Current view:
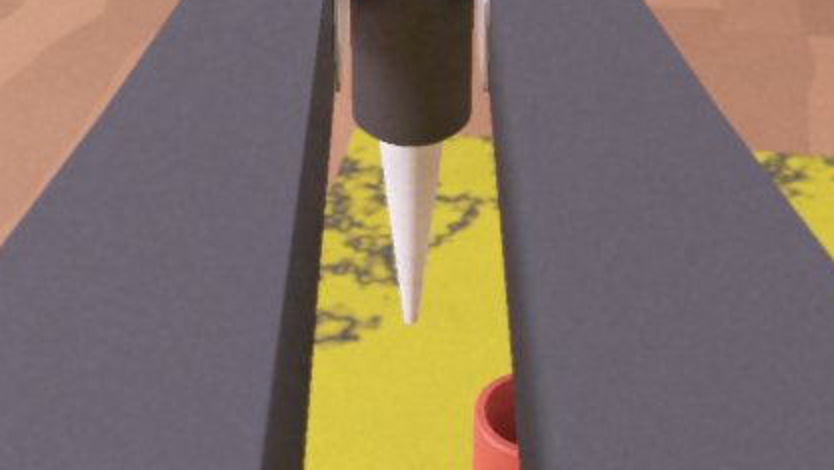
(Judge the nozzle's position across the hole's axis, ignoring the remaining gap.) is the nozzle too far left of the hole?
yes

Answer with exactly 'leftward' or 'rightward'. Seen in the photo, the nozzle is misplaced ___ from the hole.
leftward

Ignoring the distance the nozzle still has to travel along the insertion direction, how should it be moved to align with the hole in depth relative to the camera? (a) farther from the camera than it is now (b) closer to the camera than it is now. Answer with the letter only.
b

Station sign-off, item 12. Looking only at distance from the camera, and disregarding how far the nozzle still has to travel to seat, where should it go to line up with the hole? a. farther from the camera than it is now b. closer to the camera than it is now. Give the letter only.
b

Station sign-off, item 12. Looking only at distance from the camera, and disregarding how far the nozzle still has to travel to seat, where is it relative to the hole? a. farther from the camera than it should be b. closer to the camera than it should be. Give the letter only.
a
